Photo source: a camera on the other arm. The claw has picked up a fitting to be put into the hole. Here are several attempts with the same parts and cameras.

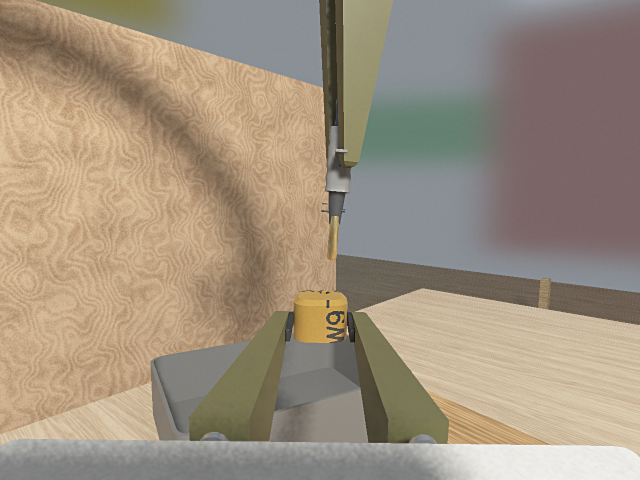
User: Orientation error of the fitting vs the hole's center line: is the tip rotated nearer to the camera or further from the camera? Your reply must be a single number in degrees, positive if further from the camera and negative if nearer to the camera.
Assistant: -3
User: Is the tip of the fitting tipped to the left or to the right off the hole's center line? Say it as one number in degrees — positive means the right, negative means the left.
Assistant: -4
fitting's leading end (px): (331, 259)
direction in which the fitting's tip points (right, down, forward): [-0.08, 0.99, 0.07]
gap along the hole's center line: 0.0149 m

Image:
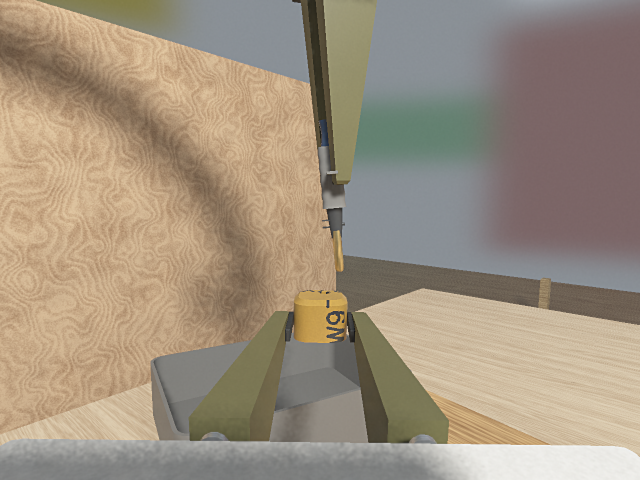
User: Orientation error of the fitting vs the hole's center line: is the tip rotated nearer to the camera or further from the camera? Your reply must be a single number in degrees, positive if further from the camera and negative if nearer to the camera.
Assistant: 2
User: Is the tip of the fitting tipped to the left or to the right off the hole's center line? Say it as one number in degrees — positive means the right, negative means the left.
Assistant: 6
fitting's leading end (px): (339, 270)
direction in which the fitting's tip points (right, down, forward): [0.09, 0.98, 0.15]
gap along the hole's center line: 0.0090 m
